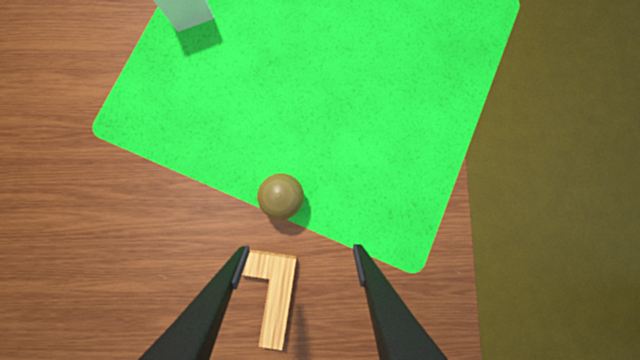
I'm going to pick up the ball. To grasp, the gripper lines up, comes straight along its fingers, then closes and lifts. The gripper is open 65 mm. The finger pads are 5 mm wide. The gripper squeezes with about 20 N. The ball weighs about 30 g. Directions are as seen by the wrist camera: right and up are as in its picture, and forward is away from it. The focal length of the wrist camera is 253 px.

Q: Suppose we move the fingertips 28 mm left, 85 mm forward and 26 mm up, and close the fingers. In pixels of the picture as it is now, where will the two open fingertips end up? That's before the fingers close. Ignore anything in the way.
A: (245, 198) and (312, 197)

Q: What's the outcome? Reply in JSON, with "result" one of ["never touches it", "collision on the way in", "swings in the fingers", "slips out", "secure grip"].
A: {"result": "secure grip"}
